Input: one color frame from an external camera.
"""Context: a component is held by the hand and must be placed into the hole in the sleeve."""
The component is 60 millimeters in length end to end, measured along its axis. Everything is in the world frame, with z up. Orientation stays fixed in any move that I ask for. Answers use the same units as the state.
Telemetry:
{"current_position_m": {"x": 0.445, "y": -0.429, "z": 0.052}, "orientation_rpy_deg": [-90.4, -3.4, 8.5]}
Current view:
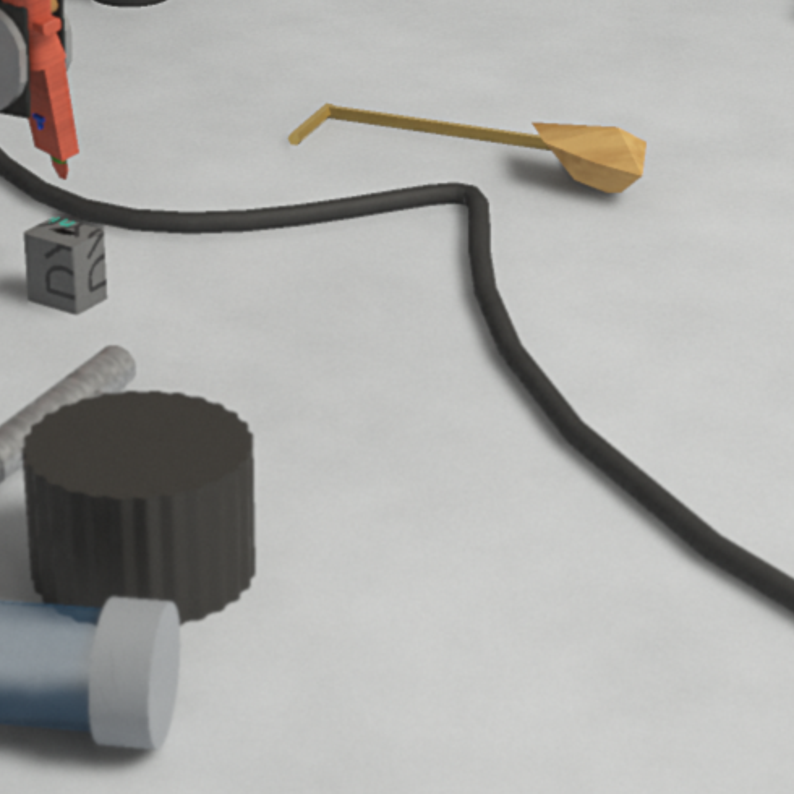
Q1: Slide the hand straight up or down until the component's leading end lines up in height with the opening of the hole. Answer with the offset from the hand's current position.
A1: {"x": 0.000, "y": 0.000, "z": -0.005}
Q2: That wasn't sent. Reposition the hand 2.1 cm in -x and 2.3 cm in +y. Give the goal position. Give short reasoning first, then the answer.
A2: Now at {"x": 0.445, "y": -0.429, "z": 0.052}
Move by {"x": -0.021, "y": 0.023, "z": 0.000}
x: 0.445 - 0.021 = 0.424
y: -0.429 + 0.023 = -0.406
z: 0.052 + 0.000 = 0.052
Answer: {"x": 0.424, "y": -0.406, "z": 0.052}
